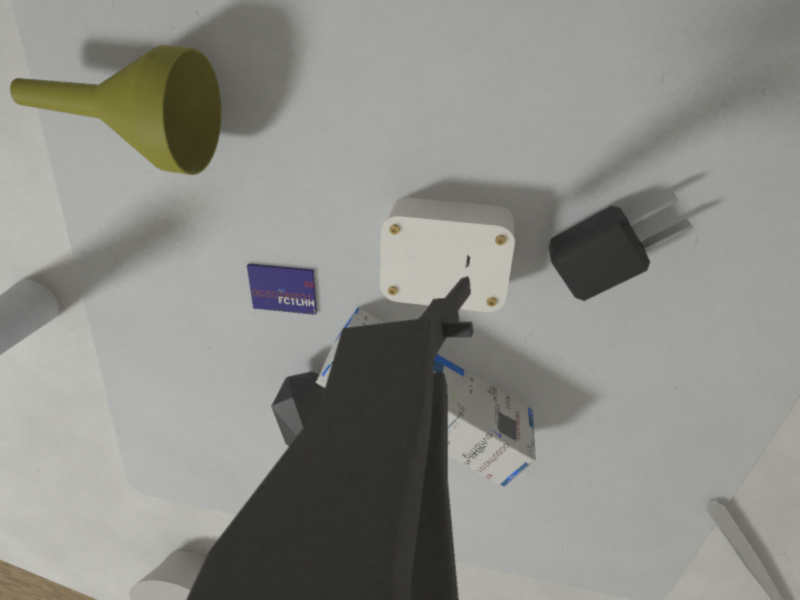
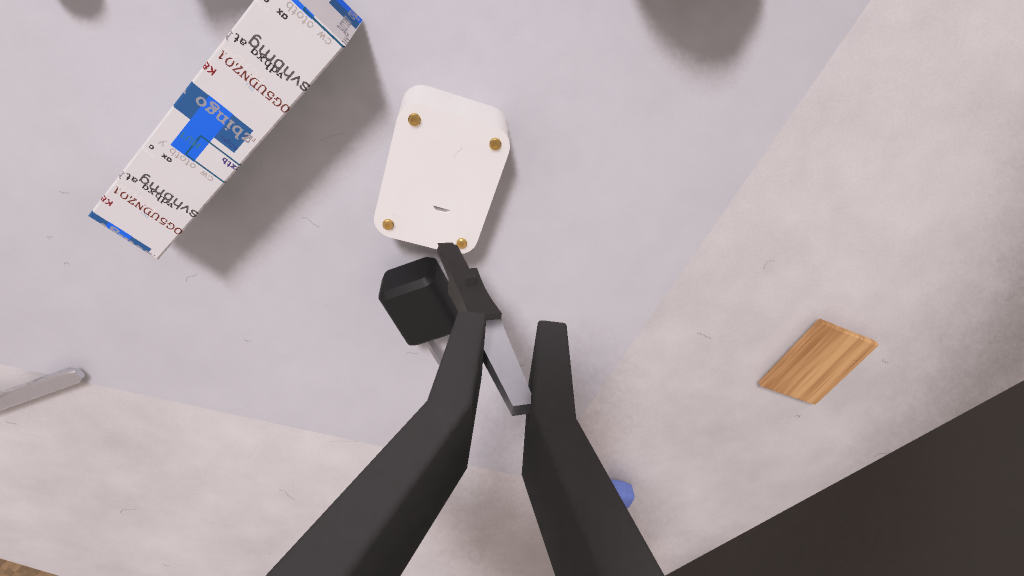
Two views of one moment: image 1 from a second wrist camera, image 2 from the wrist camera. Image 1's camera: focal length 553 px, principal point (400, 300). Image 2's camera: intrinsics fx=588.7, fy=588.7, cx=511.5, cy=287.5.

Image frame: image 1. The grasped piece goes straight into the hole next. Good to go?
No. Swing the grasped piece's tail end 12 deg right and 9 deg away from the camera, pivoting on its tip. Roll it 14 deg clockwise, as seen from its tail end. Move the grasped piece 1.2 mm left and 2.4 mm away from the camera. Then guide it straight in.
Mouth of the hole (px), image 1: (468, 261)
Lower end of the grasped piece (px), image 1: (469, 282)
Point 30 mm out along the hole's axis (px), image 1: (463, 300)
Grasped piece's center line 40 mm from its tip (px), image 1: (436, 323)
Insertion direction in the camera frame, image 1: [0.16, -0.52, 0.84]
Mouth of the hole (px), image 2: (441, 209)
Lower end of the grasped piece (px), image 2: (445, 243)
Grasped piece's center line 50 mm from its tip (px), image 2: (478, 315)
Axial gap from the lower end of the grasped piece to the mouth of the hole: 20.6 mm
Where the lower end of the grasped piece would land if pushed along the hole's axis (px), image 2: (446, 214)
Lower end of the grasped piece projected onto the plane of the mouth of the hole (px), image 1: (471, 256)
